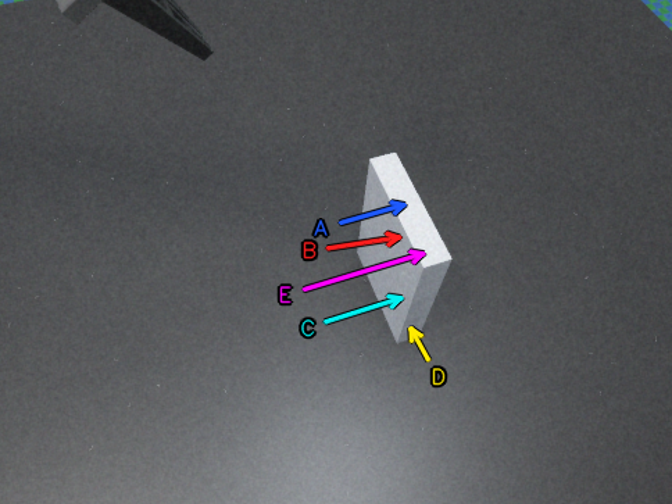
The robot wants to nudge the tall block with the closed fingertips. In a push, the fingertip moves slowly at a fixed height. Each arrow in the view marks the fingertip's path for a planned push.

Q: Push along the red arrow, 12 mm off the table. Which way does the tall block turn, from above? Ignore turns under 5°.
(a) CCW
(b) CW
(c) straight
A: b
